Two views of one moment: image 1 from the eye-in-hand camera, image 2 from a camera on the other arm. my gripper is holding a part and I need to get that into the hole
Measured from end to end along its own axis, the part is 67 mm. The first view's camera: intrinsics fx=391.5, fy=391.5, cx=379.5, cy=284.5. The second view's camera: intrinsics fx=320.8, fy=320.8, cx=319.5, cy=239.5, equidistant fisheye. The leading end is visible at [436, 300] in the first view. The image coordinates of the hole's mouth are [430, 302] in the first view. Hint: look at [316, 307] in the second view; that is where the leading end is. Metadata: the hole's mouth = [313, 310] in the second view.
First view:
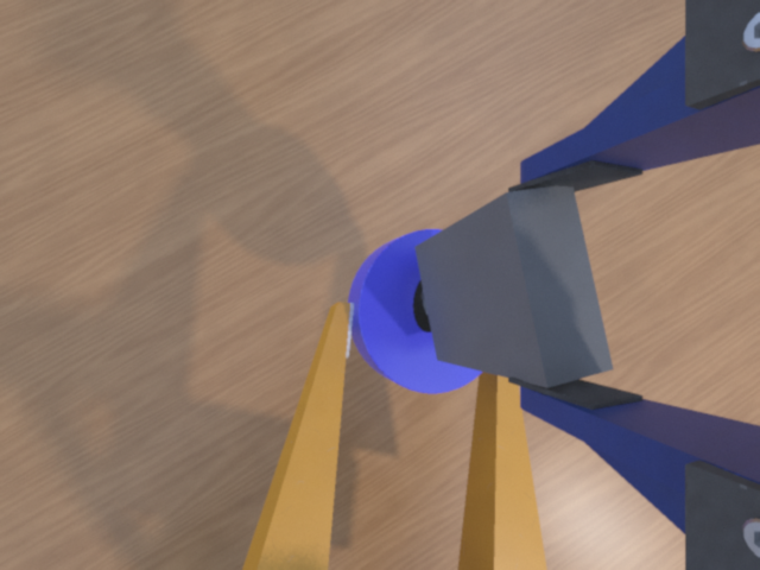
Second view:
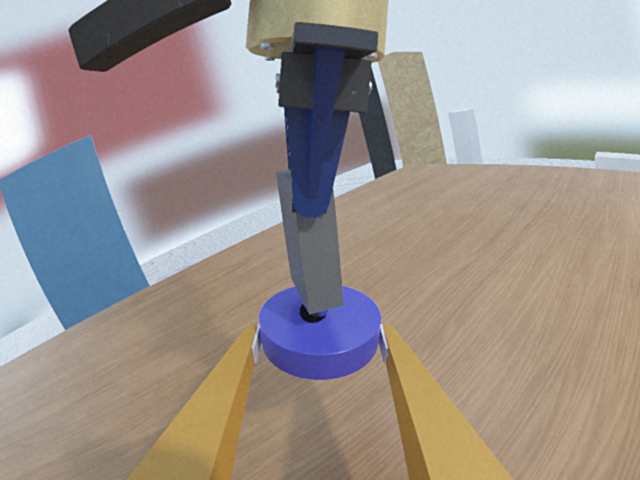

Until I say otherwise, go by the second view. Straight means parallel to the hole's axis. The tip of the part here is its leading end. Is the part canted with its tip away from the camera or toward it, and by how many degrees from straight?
Tip toward the camera, 3°
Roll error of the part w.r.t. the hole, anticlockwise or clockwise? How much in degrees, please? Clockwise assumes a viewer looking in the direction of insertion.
Anticlockwise, 17°
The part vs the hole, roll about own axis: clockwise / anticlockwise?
Anticlockwise
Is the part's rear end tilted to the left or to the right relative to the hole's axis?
Left
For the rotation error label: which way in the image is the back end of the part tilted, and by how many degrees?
Left, 6°
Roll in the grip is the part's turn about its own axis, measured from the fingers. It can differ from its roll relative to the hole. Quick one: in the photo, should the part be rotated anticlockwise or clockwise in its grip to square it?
It should be rotated clockwise in its grip.
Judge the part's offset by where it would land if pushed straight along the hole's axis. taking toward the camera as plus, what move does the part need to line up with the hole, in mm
+1.0 mm
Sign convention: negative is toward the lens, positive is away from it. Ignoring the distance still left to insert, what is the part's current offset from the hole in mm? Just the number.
1.0
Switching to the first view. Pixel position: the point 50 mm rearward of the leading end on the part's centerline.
[512, 289]
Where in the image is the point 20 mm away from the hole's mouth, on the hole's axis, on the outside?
[458, 302]
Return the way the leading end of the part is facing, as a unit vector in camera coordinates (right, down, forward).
[-0.23, 0.09, 0.97]
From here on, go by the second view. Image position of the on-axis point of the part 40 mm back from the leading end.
[307, 232]
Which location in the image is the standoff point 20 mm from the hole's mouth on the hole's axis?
[312, 275]
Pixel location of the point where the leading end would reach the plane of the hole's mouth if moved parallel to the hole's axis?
[317, 309]
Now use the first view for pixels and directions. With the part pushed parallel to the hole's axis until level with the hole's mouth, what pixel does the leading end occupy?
[435, 300]
